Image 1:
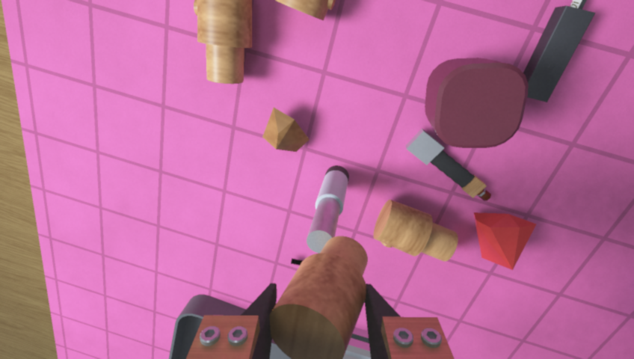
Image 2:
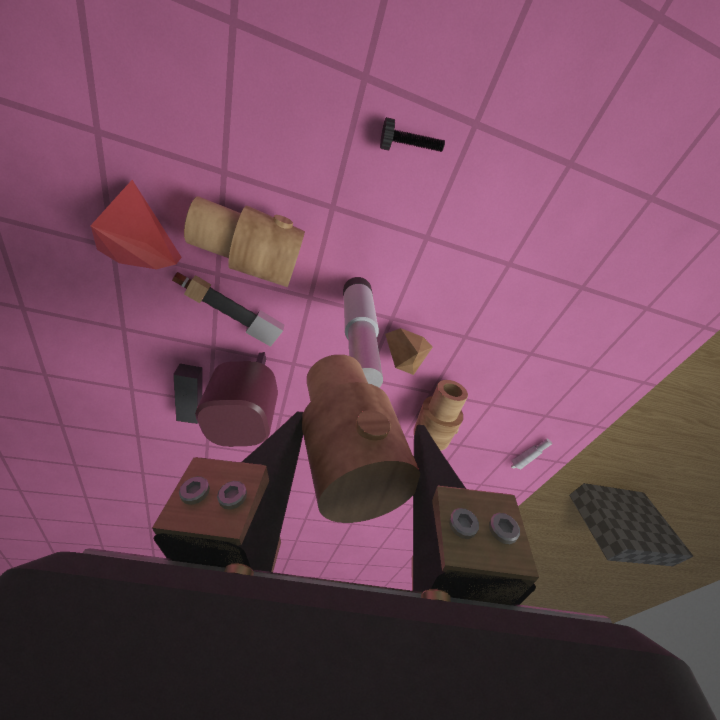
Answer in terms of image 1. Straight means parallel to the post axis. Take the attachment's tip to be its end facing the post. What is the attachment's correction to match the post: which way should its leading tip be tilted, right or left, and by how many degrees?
Left, 12 degrees
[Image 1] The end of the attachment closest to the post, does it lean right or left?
It leans right.
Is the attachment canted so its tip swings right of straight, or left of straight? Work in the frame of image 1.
Right
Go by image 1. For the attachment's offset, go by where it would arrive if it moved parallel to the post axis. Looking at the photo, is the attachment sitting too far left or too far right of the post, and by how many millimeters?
Too far right, 13.6 mm
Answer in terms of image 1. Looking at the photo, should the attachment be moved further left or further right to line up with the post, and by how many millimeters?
Further left, 13.6 mm
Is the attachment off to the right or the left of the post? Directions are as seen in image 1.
It's off to the right.
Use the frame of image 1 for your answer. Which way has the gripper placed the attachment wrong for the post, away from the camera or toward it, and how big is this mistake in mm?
Away from the camera, 2.5 mm.
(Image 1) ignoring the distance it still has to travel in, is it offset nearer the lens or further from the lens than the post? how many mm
further from the lens, 2.5 mm
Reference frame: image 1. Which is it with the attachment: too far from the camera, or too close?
Too far from the camera, 2.5 mm.
